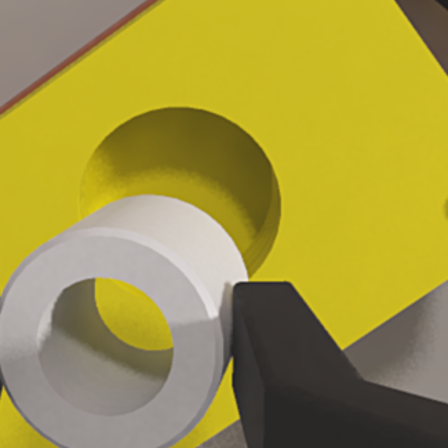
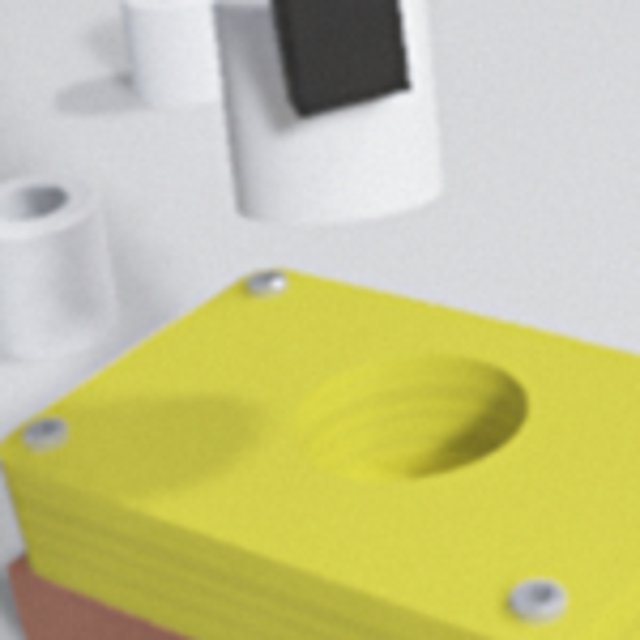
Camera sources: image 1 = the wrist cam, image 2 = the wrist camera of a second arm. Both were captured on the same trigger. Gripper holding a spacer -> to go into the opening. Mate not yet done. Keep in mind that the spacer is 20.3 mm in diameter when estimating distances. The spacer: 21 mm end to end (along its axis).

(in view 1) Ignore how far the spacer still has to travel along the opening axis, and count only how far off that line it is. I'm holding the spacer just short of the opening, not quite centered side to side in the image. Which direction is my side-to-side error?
Leftward.
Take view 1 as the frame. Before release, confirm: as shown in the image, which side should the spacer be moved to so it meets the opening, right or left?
Right
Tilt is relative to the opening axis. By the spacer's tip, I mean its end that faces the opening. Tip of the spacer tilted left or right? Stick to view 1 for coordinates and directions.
Right
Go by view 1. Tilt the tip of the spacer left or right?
Left
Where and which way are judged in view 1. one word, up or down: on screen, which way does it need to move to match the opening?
up
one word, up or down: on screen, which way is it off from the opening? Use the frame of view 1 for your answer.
down
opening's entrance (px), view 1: (178, 207)
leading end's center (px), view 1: (151, 292)
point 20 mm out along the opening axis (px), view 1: (179, 250)
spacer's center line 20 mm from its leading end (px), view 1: (107, 343)
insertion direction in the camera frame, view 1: [0.05, -0.13, 0.99]
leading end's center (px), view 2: (338, 197)
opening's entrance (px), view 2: (409, 414)
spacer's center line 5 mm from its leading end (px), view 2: (333, 147)
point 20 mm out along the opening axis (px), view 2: (384, 242)
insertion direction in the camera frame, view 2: [0.13, 0.75, 0.65]
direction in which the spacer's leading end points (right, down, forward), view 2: [0.10, 0.86, 0.50]
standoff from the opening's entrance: 24.6 mm
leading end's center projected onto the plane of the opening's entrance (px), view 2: (371, 409)
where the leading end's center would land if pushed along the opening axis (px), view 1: (155, 233)
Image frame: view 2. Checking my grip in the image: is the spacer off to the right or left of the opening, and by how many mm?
Left, 3.8 mm
